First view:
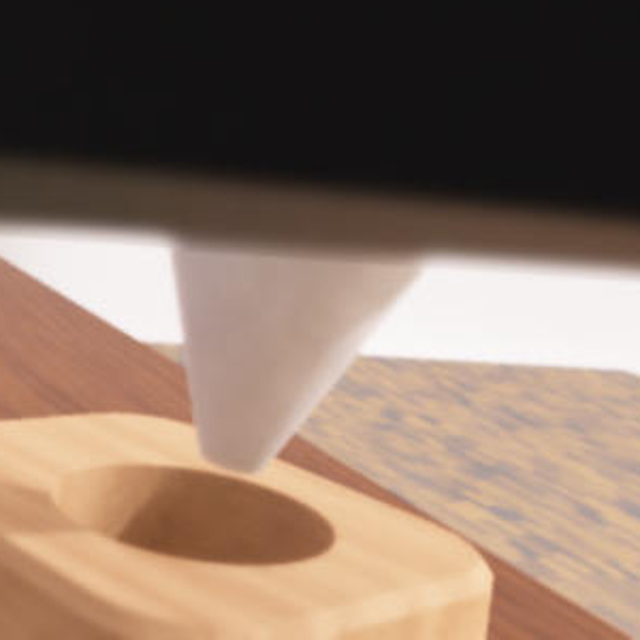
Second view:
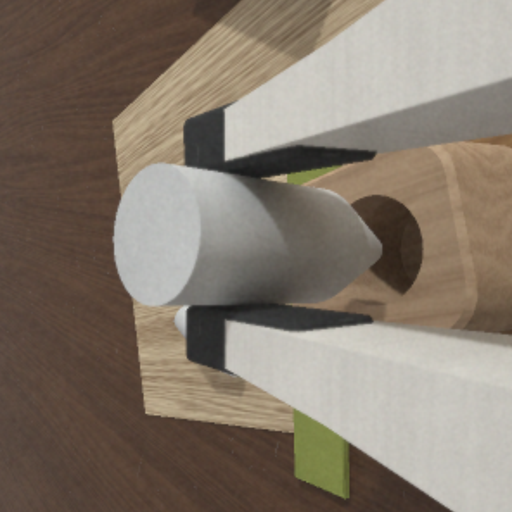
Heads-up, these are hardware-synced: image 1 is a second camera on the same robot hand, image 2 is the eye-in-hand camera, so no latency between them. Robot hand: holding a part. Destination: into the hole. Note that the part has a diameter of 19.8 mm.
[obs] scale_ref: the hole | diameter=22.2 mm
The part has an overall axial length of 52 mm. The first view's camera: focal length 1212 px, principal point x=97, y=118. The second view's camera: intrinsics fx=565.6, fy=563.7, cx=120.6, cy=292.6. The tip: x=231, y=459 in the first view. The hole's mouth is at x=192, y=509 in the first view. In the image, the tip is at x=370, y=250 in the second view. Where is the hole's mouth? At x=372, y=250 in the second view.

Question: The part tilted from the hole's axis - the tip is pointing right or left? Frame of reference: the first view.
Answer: left
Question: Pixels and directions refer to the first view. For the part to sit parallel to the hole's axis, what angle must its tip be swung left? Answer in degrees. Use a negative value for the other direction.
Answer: -7
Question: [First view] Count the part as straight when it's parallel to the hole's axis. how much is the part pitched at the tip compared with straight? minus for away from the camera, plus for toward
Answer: -4°
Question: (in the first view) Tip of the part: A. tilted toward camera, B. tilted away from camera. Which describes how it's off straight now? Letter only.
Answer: B
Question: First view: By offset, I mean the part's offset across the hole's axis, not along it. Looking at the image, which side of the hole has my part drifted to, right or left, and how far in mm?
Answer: Right, 2 mm
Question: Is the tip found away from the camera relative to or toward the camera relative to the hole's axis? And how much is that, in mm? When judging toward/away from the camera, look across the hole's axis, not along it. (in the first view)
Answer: toward, 3 mm
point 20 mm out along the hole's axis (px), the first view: x=226, y=255
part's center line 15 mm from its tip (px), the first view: x=281, y=268
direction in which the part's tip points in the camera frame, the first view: [-0.24, 0.97, 0.09]
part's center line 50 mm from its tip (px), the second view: x=162, y=235
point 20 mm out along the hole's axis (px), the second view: x=296, y=253
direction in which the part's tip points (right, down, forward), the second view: [0.83, 0.00, 0.56]
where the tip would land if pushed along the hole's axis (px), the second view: x=388, y=249
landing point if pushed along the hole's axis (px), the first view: x=222, y=527
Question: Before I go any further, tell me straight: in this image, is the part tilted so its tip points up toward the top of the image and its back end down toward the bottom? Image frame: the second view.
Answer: No
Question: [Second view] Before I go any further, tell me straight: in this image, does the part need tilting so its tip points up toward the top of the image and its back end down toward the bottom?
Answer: Yes
